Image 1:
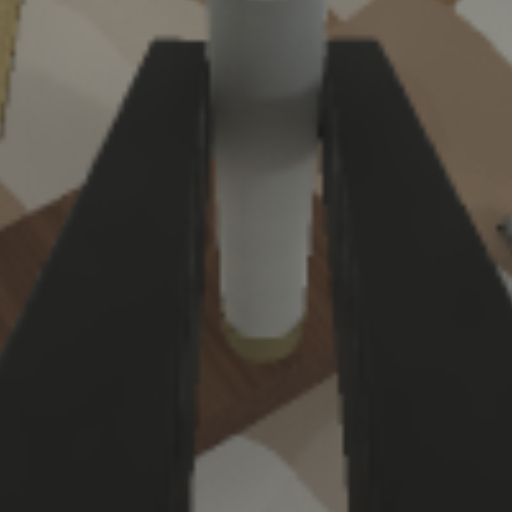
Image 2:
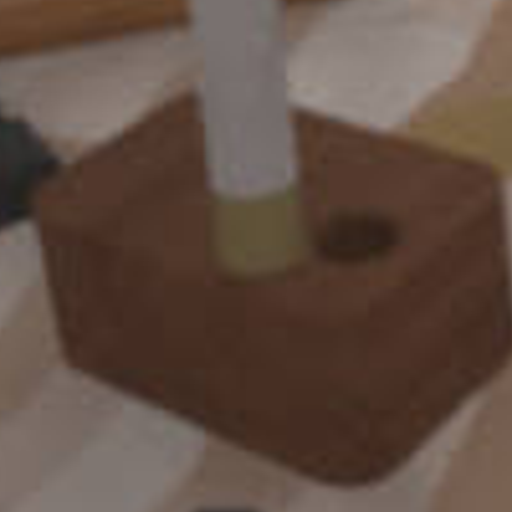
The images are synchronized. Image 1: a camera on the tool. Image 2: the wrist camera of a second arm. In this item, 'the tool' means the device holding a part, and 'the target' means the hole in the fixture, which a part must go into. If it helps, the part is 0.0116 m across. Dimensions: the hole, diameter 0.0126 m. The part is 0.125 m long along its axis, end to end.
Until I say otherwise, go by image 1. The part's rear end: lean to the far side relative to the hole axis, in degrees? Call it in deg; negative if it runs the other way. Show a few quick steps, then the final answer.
Bottom at (262, 328)
50 mm back along its center line: (264, 203)
If it were straight, that would be at (273, 221)
The difference has a component of 17.5 px to the far side
At about 7.52 px/mm, that's 17.5 / 7.52 = 2.3 mm
Its rear end leans asin(2.3 / 50) = 3° that way, so its bottom points to the near side
Answer: 3

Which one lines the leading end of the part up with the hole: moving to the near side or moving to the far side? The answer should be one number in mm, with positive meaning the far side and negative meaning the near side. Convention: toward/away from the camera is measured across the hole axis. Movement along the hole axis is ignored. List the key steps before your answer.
Image 1: bottom at (262, 328), hole at (262, 250)
Image 2: bottom at (262, 257), hole at (352, 234)
Let g be the gap along the axis, d the offset away from image 1's camera, and s the offset to the right in image 1
s ≈ 1.1 mm
In image 1 it looks -12.0 mm out along the axis: 0.32 g + 0.95 d - 0.01 s = -12.0
In image 2 it looks -1.2 mm out along the axis: 0.84 g + 0.08 d - 0.53 s = -1.2
Solving: g = 0.5 mm, d = -12.8 mm
Answer: 12.8

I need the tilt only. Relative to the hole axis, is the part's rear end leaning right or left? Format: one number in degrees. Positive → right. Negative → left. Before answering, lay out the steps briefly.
Bottom at (262, 328)
50 mm back along its center line: (264, 203)
If it were straight, that would be at (273, 221)
The difference has a component of 10.3 px left
At about 8.3 px/mm, that's 10.3 / 8.3 = 1.2 mm
Its rear end leans asin(1.2 / 50) = 1° that way, so its bottom points right
Answer: -1
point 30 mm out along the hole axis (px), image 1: (268, 182)
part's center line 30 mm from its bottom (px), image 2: (240, 56)
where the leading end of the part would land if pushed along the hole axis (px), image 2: (263, 260)
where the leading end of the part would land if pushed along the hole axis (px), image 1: (262, 329)

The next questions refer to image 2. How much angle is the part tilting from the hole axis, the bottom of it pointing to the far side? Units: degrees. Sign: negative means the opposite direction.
-2

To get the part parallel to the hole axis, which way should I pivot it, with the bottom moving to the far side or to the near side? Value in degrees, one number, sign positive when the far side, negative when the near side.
2

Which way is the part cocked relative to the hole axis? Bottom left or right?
left

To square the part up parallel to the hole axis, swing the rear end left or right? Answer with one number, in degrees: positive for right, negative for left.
-2
